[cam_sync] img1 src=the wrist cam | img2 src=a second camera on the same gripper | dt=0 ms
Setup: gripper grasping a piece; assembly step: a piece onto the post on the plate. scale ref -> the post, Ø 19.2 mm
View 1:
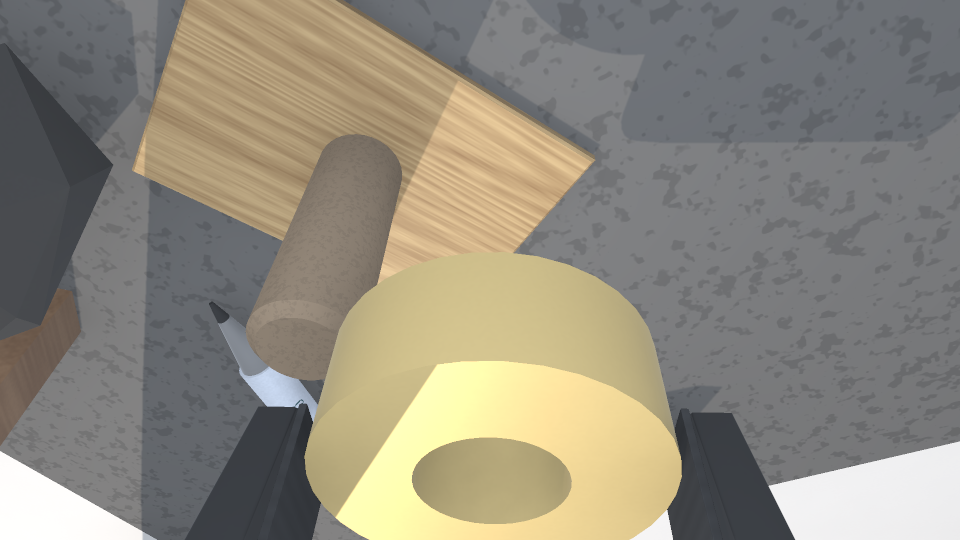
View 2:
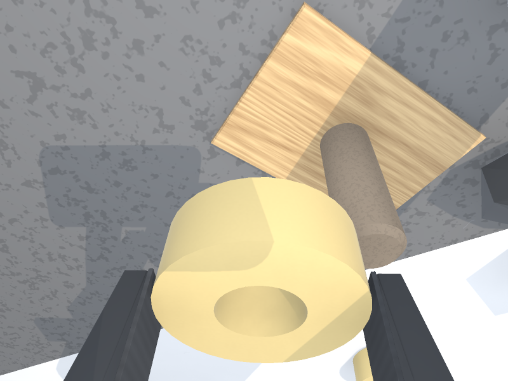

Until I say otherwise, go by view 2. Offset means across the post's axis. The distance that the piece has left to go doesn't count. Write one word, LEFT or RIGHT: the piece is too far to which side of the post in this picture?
LEFT
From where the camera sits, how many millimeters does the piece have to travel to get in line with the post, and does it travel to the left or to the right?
30.7 mm, to the right
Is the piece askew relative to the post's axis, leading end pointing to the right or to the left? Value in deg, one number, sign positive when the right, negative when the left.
0
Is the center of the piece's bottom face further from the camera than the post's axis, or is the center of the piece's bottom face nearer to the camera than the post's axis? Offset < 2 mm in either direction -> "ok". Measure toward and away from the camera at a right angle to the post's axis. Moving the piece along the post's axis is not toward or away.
Nearer
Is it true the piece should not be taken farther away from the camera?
No
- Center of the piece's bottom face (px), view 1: [493, 374]
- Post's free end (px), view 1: [301, 350]
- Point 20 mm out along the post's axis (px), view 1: [266, 456]
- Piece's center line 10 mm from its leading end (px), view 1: [492, 425]
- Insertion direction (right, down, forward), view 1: [0.03, -0.65, 0.76]
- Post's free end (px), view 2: [373, 252]
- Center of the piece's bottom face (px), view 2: [262, 249]
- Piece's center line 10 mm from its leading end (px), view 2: [261, 278]
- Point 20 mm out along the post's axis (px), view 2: [391, 315]
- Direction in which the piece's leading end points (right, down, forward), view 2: [0.03, -0.65, 0.76]
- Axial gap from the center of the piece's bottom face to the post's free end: 1.9 mm
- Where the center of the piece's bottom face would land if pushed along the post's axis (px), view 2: [262, 243]
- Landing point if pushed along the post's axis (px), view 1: [494, 364]
